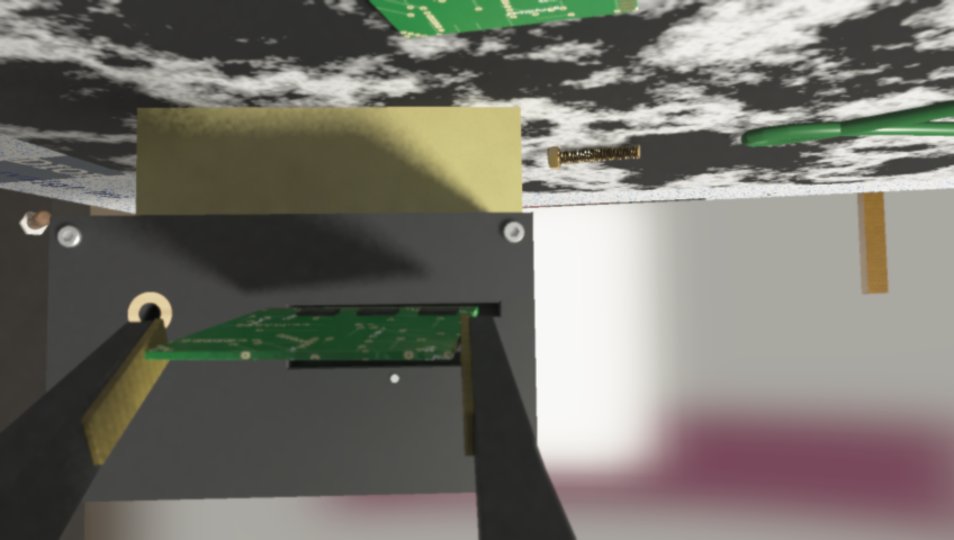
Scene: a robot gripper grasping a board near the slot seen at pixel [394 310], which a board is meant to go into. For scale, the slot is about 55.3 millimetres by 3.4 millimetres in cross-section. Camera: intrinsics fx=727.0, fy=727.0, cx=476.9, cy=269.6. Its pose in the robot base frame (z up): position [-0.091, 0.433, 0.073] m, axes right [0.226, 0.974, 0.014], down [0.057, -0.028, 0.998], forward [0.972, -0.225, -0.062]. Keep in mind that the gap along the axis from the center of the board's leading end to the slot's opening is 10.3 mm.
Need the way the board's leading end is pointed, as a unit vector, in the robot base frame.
[0.98, -0.15, -0.14]

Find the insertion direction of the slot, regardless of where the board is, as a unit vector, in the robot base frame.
[0.96, -0.26, 0.00]

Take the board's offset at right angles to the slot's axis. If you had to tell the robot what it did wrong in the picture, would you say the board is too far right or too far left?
I'd say it's too far left.

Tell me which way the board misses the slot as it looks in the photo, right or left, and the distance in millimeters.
Left, 5.1 millimeters

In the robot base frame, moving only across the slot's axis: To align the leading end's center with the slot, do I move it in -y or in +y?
+y

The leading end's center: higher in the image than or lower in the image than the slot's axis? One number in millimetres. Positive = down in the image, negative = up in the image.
0.0

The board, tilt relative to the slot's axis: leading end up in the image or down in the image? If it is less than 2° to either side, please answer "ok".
up
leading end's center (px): [370, 310]
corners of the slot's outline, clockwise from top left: [288, 305], [499, 302], [499, 315], [288, 318]
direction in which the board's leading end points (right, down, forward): [0.08, -0.08, 0.99]
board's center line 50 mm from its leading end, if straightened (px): [340, 308]
